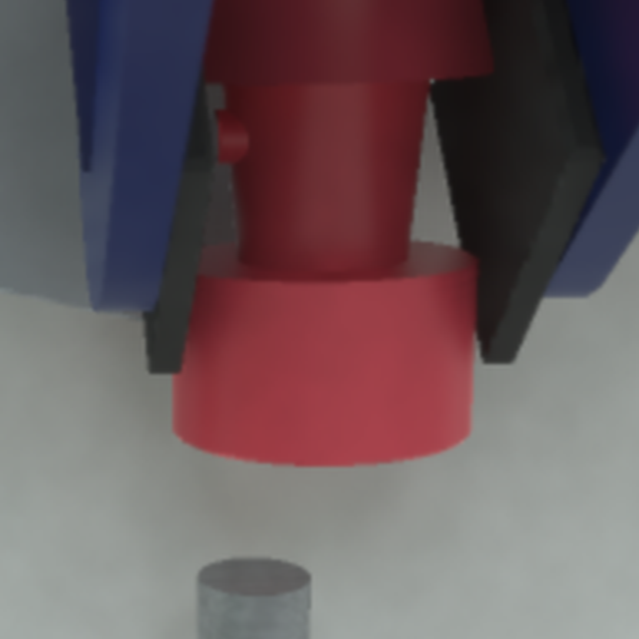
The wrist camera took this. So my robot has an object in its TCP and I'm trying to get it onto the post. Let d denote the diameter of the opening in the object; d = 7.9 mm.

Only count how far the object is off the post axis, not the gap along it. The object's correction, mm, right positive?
-4 mm
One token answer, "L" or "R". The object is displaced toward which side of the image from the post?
R
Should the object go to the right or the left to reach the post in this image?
The left
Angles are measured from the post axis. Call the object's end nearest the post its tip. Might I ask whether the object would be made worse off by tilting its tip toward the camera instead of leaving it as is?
Yes
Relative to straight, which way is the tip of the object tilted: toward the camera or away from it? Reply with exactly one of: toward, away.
toward
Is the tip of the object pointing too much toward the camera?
Yes
